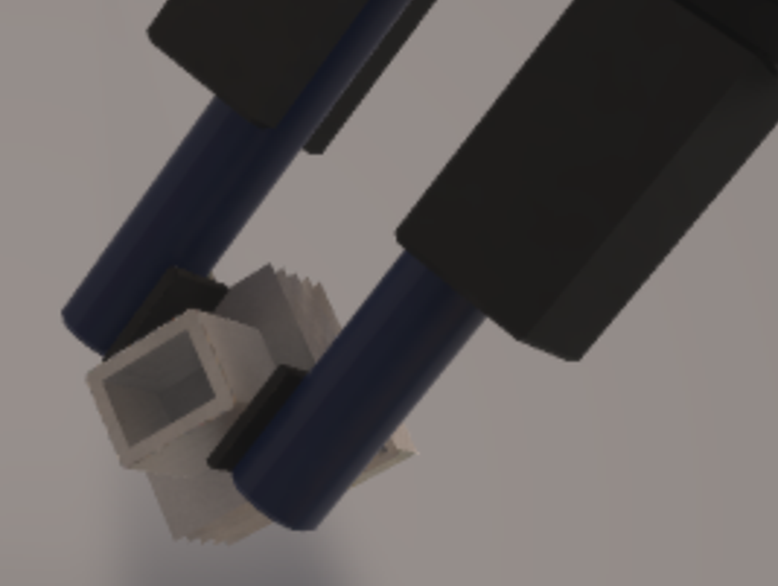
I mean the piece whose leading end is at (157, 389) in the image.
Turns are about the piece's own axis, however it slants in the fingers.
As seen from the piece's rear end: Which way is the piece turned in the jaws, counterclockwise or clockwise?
Counterclockwise
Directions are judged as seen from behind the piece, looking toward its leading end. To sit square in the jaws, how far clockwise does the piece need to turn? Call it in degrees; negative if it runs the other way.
23.4
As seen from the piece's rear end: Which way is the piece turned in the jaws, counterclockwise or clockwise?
Counterclockwise
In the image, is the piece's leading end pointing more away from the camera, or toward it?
Toward
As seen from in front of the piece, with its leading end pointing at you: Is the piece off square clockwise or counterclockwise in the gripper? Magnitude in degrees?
Clockwise, 23.4°
